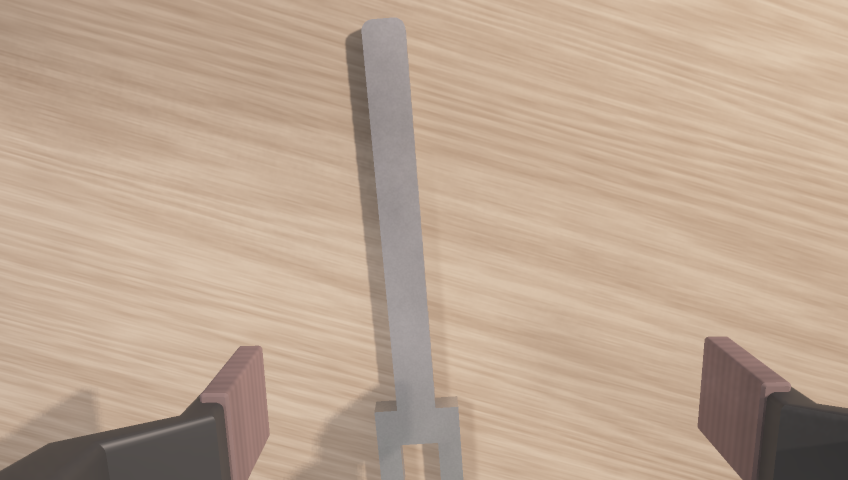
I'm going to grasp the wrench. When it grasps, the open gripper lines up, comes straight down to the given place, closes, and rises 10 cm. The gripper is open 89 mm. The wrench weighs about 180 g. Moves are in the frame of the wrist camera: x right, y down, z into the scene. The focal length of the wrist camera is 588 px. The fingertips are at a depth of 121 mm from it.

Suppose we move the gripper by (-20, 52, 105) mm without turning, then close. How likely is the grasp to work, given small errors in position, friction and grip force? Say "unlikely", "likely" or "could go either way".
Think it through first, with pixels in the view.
Open fingertips: (287, 454) and (518, 450)
Their height above the table: 4 mm
Way in: clear.
The fingers overlap it by 4 mm from their tips.
Width at the pads: 30 mm
Once gripped, the pads press on it head-on.
Weight: about 180 g
Center of mass: (406, 291), 63 mm horizontally from the middle of where it's gripped
The pads can hold that.
Answer: likely

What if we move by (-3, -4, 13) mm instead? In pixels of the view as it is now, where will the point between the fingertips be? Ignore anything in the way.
(464, 354)

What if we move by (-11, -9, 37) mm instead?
(427, 318)

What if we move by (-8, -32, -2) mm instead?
(446, 229)

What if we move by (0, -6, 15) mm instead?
(476, 345)
